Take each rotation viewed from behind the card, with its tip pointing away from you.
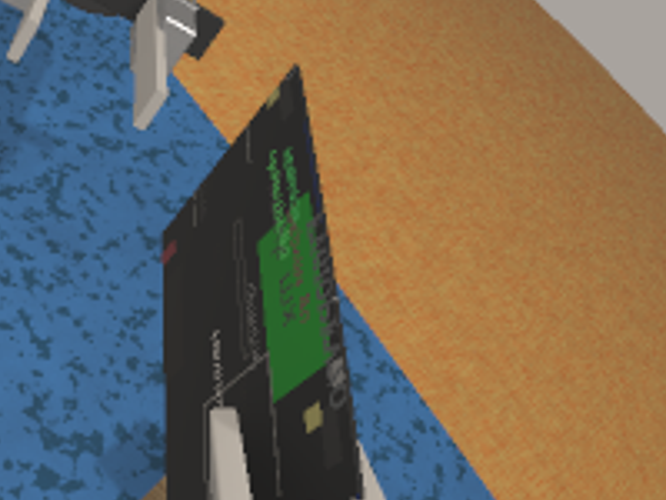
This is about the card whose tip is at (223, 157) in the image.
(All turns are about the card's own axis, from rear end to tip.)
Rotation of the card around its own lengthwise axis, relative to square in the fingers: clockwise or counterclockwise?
clockwise

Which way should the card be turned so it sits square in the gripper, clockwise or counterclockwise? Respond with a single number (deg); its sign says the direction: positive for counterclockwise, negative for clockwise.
+27
